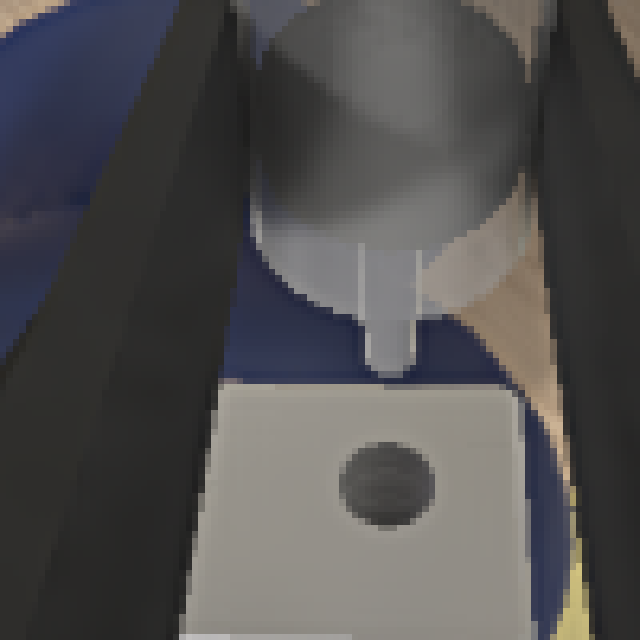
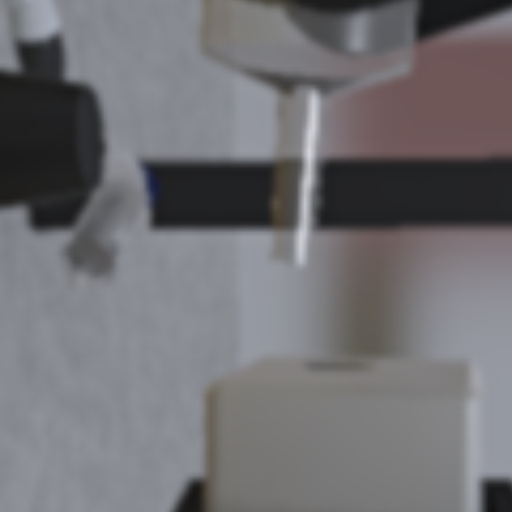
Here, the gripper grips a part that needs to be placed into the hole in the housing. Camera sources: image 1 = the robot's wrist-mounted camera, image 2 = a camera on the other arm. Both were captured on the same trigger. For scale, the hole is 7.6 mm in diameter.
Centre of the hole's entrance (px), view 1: (387, 483)
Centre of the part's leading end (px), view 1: (389, 353)
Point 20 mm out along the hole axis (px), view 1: (389, 321)
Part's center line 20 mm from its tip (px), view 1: (391, 190)
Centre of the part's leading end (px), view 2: (291, 261)
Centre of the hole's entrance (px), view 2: (338, 365)
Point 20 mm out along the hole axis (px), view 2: (341, 157)
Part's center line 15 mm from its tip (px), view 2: (302, 103)
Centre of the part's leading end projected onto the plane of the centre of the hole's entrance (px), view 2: (290, 364)
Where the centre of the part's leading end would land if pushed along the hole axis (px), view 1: (388, 432)

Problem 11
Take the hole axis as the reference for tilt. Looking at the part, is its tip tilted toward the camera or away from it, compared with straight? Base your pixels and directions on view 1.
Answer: away

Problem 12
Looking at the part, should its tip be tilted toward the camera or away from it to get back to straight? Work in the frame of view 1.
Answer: toward

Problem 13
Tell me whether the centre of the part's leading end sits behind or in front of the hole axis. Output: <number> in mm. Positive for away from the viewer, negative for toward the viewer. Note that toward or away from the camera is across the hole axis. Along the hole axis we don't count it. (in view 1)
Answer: 4.7

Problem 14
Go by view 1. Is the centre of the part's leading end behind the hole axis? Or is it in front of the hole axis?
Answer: Behind

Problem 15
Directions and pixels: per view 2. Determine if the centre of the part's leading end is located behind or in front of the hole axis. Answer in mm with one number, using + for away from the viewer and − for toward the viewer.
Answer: 0.6
